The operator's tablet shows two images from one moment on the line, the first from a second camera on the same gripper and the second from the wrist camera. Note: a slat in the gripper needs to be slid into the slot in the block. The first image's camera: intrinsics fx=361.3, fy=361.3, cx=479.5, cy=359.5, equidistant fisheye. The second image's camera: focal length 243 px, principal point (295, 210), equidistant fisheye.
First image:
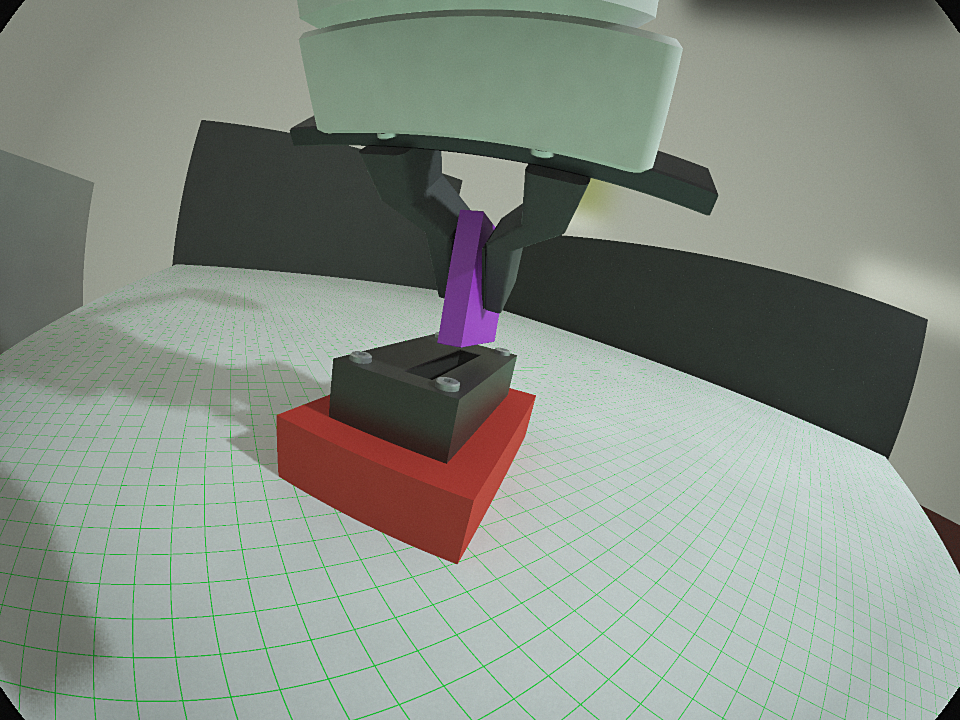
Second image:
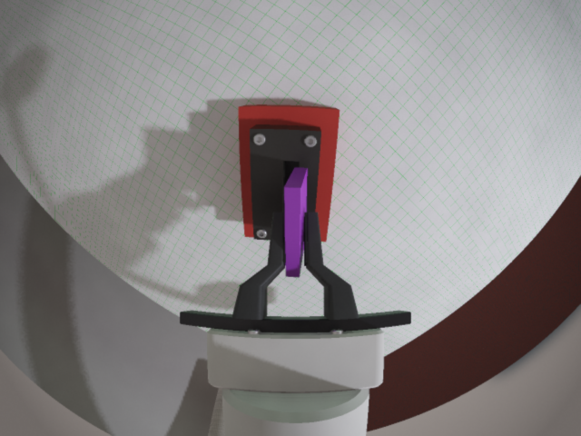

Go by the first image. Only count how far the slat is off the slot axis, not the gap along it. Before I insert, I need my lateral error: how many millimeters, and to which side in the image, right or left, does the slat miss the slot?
6 mm, right
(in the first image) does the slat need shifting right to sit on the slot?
no
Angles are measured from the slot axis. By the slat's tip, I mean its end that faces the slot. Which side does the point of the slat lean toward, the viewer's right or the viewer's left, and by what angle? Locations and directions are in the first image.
The viewer's right, 2.0°
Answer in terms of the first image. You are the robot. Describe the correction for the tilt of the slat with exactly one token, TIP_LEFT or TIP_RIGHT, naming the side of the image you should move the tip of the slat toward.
TIP_LEFT
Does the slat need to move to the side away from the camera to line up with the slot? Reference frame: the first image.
Yes
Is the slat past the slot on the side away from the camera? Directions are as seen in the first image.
No
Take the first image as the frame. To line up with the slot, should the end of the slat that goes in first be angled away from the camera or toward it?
away
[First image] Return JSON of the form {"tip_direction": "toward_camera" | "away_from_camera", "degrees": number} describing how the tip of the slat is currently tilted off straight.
{"tip_direction": "toward_camera", "degrees": 6.1}
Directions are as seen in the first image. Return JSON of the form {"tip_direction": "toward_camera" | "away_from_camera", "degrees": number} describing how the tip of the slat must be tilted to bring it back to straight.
{"tip_direction": "away_from_camera", "degrees": 6.1}
